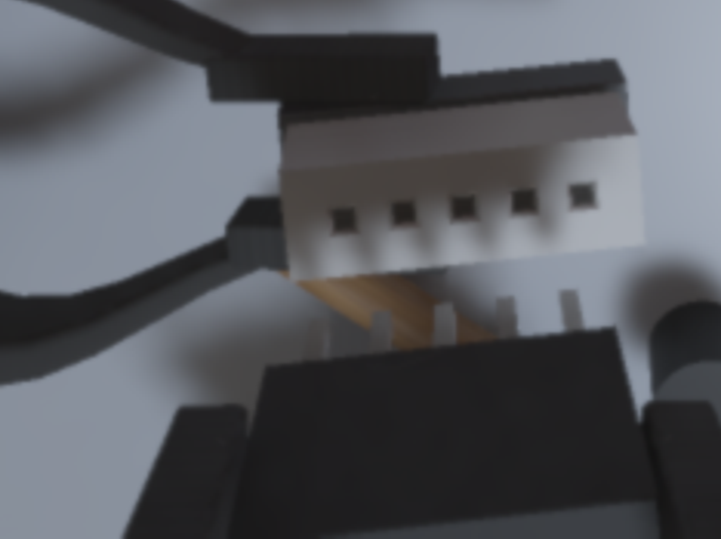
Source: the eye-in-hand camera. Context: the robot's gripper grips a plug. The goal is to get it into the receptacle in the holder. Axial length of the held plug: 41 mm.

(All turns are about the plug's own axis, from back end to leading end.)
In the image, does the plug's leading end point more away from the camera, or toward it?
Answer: away
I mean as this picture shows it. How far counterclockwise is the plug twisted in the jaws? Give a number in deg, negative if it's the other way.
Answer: 7
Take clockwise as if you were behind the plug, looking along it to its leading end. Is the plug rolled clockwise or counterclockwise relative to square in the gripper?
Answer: counterclockwise
